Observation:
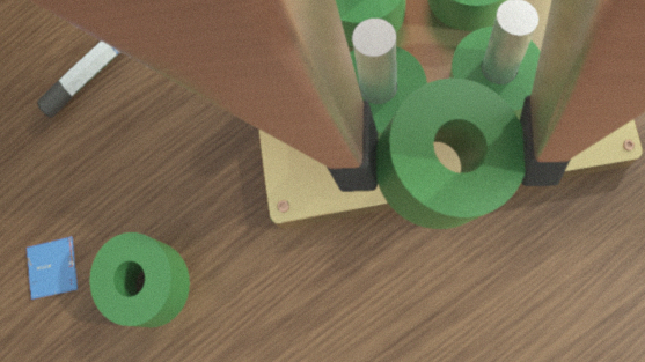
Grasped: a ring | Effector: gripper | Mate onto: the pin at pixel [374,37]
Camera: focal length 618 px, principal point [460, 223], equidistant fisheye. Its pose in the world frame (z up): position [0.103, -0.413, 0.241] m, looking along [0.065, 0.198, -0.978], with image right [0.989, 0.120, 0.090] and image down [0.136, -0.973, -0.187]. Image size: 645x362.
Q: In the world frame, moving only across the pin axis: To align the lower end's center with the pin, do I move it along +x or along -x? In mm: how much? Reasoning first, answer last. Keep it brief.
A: Move right ≈ -16.9 mm, along [0.99, 0.14, 0.00]
Move to the far side ≈ 38.5 mm, along [-0.14, 0.99, 0.00]
x: -16.9 × 0.99 + 38.5 × -0.14 = -22.1 mm
Answer: 22.1 mm -x
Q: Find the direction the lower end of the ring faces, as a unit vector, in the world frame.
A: [-0.23, 0.01, -0.97]
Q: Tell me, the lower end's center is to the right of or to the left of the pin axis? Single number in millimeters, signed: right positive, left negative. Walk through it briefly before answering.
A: Lower end at [437, 165], pin at [374, 37]
Gap along the axis ≈ 3.7 mm
Pushed straight on, it lands at [436, 169]
Its miss has a component of 63.5 px right
Scale that way ≈ 3.76 px/mm
Offset = 63.5 / 3.76 = 16.9 mm
Answer: 16.9
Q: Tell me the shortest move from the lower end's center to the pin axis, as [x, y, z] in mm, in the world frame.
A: [-22.1, 35.7, 0.0]
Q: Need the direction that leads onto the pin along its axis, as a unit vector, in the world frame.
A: [0.00, 0.00, -1.00]
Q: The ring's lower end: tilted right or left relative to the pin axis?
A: left
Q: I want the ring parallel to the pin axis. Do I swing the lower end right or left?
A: right
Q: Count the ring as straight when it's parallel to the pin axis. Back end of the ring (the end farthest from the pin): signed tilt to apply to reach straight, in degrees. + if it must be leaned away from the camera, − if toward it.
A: 2°
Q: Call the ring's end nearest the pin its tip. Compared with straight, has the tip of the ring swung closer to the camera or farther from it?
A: farther
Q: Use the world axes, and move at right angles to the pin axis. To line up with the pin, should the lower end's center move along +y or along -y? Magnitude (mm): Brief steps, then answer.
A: Move right ≈ -16.9 mm, along [0.99, 0.14, 0.00]
Move to the far side ≈ 38.5 mm, along [-0.14, 0.99, 0.00]
y: -16.9 × 0.14 + 38.5 × 0.99 = 35.7 mm
Answer: 35.7 mm +y
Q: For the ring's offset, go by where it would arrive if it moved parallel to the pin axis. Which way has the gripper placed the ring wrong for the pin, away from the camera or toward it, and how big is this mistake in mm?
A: Toward the camera, 38.5 mm.
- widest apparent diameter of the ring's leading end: 127 px
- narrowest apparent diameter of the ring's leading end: 118 px
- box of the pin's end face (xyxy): [352, 18, 395, 56]
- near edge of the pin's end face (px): [373, 56]
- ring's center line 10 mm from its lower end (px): [448, 156]
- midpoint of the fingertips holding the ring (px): [448, 157]
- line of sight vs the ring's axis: 21 degrees
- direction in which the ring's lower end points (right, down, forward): [-0.31, 0.15, 0.94]
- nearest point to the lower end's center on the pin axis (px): [373, 30]
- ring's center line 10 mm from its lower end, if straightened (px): [439, 154]
